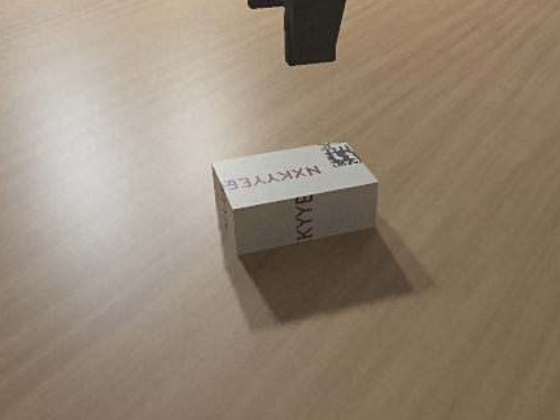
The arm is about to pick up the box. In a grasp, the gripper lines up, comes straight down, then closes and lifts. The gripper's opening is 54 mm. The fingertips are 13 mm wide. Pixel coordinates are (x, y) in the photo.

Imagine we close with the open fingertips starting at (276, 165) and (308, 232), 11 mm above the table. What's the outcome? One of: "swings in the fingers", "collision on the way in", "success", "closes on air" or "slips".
success
